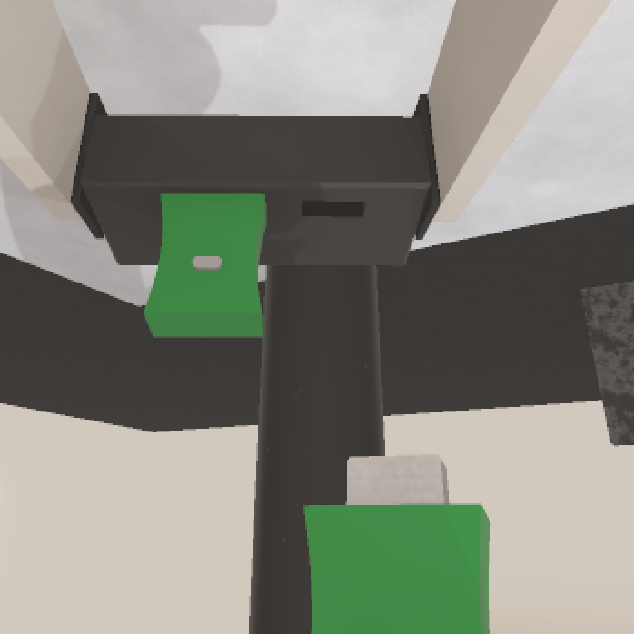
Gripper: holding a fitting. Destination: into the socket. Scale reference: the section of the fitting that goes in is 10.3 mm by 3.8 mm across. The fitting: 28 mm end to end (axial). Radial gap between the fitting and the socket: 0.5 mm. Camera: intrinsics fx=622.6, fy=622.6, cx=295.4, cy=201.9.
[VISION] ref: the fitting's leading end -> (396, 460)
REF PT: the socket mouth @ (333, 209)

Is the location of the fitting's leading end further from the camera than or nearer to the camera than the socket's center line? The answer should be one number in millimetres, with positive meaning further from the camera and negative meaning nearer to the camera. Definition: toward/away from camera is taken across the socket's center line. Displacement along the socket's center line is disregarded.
-18.6
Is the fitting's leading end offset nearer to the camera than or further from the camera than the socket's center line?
nearer
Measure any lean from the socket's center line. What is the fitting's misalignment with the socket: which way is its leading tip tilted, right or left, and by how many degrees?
Right, 4 degrees
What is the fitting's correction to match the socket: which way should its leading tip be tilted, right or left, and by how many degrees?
Left, 4 degrees
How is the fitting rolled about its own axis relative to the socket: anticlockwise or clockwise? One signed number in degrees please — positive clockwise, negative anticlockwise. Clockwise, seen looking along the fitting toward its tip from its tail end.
-20
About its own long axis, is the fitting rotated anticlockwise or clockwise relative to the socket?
anticlockwise
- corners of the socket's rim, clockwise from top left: (301, 201), (366, 201), (363, 216), (301, 216)
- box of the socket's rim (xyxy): [301, 201, 366, 216]
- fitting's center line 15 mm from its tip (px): (402, 621)
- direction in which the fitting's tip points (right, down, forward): [0.06, -0.80, 0.60]
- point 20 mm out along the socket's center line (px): (338, 311)
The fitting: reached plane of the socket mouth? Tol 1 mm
no
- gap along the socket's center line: 47.1 mm
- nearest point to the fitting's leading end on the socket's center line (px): (346, 493)
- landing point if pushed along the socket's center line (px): (366, 139)
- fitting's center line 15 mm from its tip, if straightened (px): (411, 622)
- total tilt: 4°
